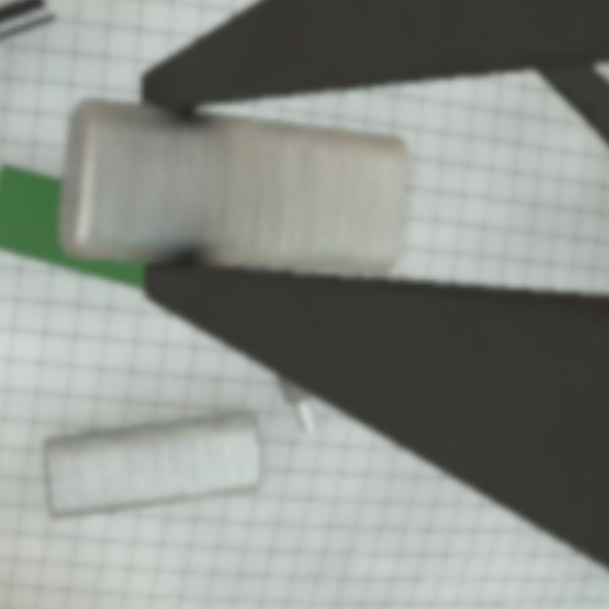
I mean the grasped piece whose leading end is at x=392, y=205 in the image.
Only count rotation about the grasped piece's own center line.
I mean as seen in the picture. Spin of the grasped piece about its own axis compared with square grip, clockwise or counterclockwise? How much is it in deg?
Clockwise, 5°
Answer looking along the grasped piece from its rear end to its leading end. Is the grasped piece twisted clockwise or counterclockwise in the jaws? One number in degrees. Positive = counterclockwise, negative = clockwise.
-5
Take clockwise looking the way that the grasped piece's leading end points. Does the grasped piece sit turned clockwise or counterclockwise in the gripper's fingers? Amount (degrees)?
Clockwise, 5°
